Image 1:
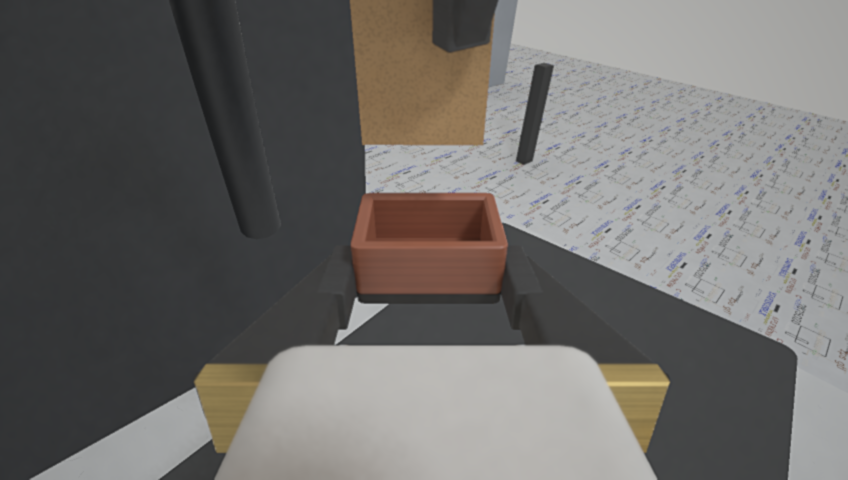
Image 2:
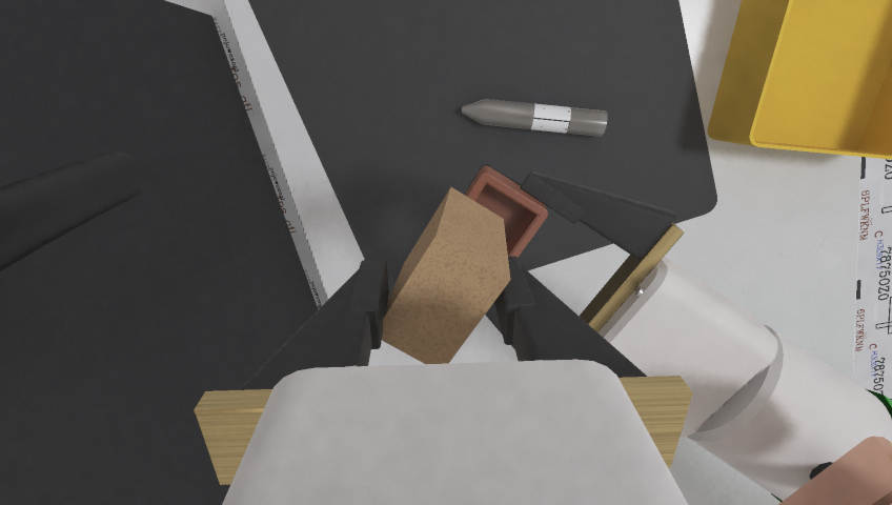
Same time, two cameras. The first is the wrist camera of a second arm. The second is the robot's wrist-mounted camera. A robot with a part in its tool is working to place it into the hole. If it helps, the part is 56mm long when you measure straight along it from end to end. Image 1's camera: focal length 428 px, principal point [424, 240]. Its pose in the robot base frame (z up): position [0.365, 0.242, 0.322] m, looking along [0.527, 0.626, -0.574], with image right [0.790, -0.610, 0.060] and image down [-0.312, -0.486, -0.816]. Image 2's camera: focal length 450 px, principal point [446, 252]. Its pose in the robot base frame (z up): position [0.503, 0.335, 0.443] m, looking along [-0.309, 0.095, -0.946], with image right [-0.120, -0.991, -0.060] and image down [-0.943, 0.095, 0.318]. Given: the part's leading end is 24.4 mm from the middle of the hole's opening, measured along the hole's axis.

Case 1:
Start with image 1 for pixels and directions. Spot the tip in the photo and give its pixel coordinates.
[423, 130]
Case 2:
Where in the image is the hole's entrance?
[428, 216]
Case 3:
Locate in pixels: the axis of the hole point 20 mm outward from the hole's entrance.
[429, 162]
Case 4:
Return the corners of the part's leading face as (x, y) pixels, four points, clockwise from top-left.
[370, 118], [476, 118], [483, 145], [362, 145]
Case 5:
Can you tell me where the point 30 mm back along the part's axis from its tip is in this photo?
[423, 32]
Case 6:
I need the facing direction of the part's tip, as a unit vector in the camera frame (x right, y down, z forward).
[0.00, 0.81, 0.58]
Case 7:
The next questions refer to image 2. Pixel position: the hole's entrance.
[487, 236]
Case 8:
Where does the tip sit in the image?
[452, 241]
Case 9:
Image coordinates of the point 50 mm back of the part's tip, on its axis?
[440, 298]
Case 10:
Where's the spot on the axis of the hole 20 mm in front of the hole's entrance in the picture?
[486, 252]
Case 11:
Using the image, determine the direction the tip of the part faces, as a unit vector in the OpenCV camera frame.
[0.08, -0.37, 0.93]
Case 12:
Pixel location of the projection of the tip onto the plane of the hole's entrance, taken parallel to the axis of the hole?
[457, 222]
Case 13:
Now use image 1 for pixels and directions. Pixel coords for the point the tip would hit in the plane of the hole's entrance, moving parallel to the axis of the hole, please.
[423, 195]
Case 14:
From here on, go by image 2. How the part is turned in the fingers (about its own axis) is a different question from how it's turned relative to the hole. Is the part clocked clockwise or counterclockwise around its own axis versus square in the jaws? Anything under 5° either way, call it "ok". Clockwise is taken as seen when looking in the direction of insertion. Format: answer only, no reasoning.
clockwise
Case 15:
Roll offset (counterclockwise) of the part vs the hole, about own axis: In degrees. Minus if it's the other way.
0
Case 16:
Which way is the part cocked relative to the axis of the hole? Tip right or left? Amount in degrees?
left, 1°
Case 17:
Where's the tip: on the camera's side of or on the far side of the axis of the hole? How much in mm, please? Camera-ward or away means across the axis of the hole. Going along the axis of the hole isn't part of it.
camera's side, 4.6 mm
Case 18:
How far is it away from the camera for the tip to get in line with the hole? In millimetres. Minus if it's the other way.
+4.6
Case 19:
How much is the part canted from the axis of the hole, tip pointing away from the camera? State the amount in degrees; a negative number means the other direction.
0
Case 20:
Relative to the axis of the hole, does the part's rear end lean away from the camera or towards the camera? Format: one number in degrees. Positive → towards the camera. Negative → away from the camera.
0
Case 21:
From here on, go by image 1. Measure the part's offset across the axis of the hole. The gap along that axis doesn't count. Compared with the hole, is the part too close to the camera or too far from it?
Too far
